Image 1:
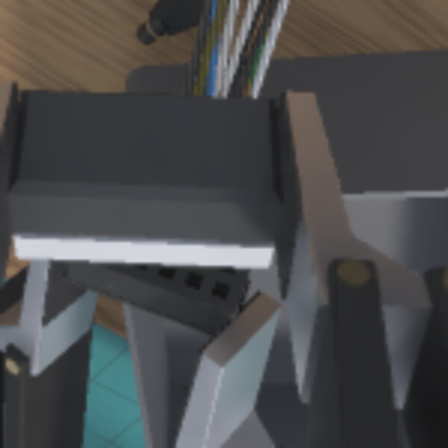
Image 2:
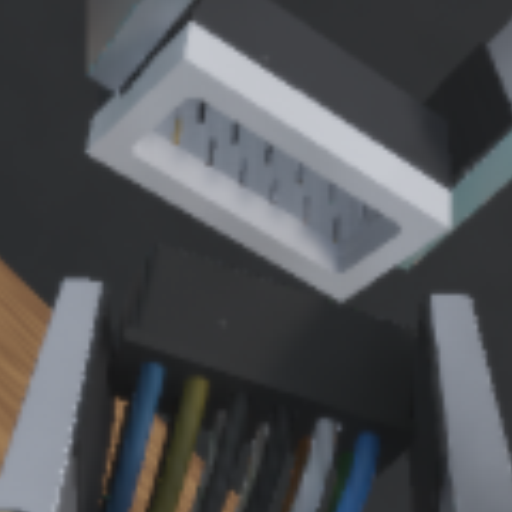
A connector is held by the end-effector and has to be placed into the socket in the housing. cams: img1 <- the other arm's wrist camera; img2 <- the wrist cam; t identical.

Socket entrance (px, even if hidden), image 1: [144, 209]
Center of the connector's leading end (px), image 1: [159, 253]
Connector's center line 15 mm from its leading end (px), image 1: [156, 279]
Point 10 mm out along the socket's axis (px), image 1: [143, 235]
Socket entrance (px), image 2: [270, 190]
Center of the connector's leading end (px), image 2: [273, 312]
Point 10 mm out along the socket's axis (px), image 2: [264, 242]
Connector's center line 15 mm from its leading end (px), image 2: [256, 406]
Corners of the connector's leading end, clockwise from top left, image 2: [153, 239], [426, 331], [382, 379], [124, 294]
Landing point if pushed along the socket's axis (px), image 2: [282, 207]
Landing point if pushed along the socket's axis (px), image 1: [162, 204]
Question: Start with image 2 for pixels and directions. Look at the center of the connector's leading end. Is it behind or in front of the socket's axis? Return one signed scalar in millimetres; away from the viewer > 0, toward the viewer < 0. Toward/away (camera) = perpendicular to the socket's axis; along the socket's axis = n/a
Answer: 3.2
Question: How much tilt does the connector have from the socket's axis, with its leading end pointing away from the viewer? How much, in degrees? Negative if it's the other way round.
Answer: -5
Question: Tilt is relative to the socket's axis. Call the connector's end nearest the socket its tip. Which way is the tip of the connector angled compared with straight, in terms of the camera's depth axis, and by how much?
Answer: Toward the camera, 5°
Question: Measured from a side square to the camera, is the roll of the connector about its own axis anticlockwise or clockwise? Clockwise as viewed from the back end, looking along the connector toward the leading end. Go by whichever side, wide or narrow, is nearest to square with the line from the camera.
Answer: Clockwise
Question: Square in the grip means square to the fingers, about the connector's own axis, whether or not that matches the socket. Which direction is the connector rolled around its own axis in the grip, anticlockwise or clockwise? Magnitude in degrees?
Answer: Clockwise, 19°
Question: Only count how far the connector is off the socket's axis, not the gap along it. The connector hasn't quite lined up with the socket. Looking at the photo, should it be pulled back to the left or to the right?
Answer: It should be pulled back to the left.
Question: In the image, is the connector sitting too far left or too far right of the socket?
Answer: Right
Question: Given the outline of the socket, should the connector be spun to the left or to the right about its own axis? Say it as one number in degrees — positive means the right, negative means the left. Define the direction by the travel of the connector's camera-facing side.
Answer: 18
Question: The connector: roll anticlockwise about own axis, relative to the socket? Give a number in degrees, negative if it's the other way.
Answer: 18
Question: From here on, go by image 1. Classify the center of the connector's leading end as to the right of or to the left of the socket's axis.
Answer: Right
